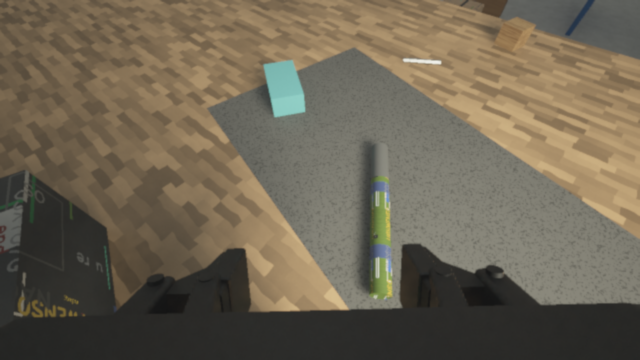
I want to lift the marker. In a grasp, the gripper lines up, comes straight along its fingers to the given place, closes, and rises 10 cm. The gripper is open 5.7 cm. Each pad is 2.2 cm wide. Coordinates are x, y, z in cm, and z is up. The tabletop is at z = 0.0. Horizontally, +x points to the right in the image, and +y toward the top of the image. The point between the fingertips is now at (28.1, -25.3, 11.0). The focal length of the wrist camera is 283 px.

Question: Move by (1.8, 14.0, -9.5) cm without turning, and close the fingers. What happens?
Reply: A finger hits the marker on the way in.

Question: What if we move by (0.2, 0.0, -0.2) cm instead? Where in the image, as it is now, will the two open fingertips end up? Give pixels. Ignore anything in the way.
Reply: (254, 278) and (403, 274)

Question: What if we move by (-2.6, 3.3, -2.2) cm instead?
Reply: (216, 224) and (328, 221)

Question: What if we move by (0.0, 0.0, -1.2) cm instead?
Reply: (255, 286) and (394, 282)

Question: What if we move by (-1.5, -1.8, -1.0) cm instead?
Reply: (207, 335) and (362, 332)

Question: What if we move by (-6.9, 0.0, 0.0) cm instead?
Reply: (69, 278) and (217, 274)

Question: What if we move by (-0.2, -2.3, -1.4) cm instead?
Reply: (241, 352) and (395, 348)

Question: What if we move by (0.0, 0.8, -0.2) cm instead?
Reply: (253, 258) and (395, 255)

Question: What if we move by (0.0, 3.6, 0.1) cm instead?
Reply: (260, 195) and (387, 192)
